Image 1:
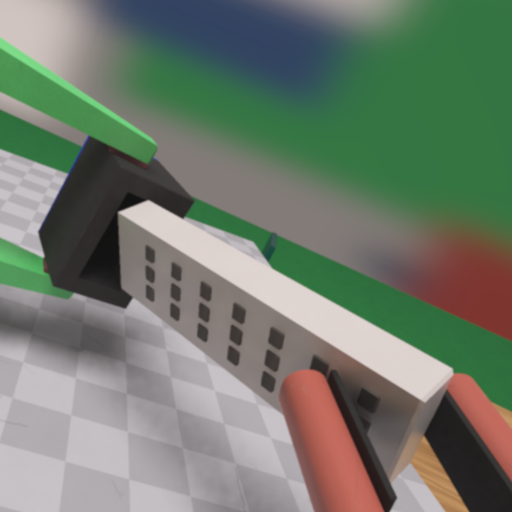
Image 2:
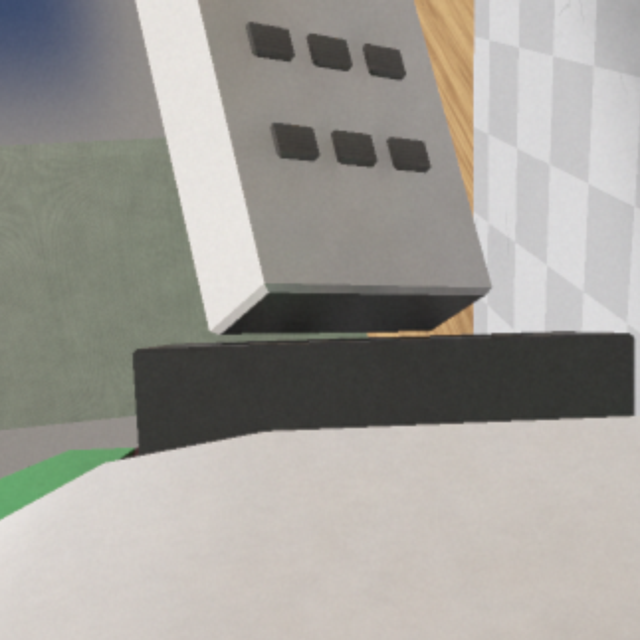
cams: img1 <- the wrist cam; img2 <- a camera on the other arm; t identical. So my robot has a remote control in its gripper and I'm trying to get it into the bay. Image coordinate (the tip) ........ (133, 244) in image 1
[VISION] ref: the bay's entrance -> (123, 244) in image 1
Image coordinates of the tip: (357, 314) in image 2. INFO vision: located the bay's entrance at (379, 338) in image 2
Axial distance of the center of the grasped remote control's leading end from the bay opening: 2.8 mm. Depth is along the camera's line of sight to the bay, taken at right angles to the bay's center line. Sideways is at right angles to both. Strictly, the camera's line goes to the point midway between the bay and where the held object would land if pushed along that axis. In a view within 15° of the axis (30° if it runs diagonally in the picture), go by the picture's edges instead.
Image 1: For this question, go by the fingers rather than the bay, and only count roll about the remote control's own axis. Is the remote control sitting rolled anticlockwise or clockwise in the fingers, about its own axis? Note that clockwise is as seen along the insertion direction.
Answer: Anticlockwise
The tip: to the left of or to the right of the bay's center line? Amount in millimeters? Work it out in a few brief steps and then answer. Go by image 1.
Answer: Tip at (133, 244), bay at (123, 244)
Gap along the axis ≈ 2.8 mm
Pushed straight in, it lands at (131, 240)
Its miss has a component of 8.2 px to the right
Scale that way ≈ 2.85 px/mm
Offset = 8.2 / 2.85 = 2.9 mm
Final answer: 2.9 mm right
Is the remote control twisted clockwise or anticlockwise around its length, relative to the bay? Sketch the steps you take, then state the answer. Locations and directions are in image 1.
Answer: Across its tip, its midline runs from (120, 250) to (145, 239)
Matched to the bay, that would run from (122, 242) to (144, 247)
So it's rolled about 33° anticlockwise
Final answer: Anticlockwise
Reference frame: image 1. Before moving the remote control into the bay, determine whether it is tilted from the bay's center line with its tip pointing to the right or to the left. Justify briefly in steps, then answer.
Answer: Tip at (133, 244)
50 mm back along its center line: (244, 319)
If it were straight, that would be at (187, 338)
The difference has a component of 60.7 px to the right
At about 3.7 px/mm, that's 60.7 / 3.7 = 16.4 mm
Its tail end leans asin(16.4 / 50) = 19° that way, so its tip points to the left
Final answer: Left
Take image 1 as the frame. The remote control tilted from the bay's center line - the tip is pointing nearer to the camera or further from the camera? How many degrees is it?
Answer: 10° nearer
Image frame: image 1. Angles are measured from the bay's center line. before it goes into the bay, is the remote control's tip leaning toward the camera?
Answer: yes
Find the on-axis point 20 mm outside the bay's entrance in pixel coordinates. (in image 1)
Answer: (140, 275)
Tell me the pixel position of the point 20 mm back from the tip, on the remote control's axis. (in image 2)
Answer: (317, 153)
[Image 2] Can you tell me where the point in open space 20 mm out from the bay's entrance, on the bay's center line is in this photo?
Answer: (372, 154)
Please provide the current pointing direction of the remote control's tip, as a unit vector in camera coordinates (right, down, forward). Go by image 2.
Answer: [0.25, 0.95, -0.17]
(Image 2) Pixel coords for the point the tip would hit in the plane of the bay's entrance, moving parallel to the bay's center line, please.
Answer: (358, 339)
